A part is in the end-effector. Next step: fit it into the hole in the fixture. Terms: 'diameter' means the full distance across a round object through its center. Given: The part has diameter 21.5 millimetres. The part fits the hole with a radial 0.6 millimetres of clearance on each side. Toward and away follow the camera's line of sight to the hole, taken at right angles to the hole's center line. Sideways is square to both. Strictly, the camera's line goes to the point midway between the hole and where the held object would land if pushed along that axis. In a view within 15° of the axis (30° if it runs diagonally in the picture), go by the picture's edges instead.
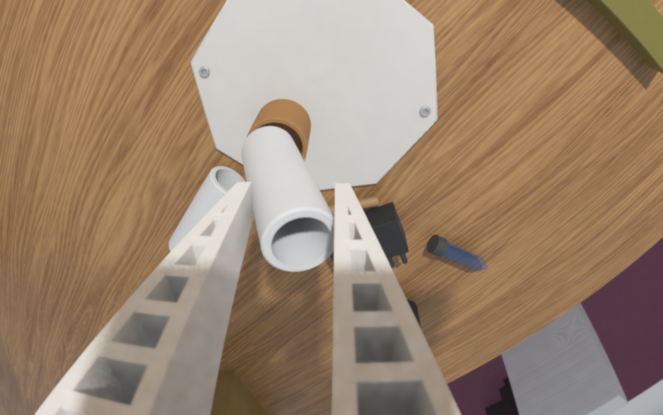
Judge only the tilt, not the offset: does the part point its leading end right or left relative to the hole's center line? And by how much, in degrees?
left, 15.9 degrees

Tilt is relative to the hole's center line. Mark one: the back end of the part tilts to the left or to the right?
right

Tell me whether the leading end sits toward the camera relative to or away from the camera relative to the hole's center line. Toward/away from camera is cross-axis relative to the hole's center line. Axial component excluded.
toward

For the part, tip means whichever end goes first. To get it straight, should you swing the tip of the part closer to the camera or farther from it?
closer

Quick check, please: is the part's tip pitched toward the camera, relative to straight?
No

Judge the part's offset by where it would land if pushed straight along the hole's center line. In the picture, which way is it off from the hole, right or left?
left

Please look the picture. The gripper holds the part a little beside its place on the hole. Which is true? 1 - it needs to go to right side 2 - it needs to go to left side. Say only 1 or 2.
1

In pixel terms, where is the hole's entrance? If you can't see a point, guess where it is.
(275, 147)

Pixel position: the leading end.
(268, 151)

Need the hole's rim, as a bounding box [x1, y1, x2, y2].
[249, 122, 302, 170]

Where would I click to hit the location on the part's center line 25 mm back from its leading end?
(279, 181)

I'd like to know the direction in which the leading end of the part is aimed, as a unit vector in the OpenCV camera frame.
[-0.30, -0.53, 0.80]

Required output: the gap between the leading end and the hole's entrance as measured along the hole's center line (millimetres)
8.9 mm
